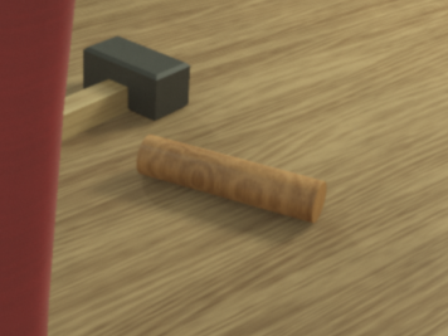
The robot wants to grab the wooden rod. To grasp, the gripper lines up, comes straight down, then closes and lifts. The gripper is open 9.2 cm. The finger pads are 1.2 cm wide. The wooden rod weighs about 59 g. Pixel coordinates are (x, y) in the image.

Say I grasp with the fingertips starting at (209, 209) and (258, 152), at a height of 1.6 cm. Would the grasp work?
Yes
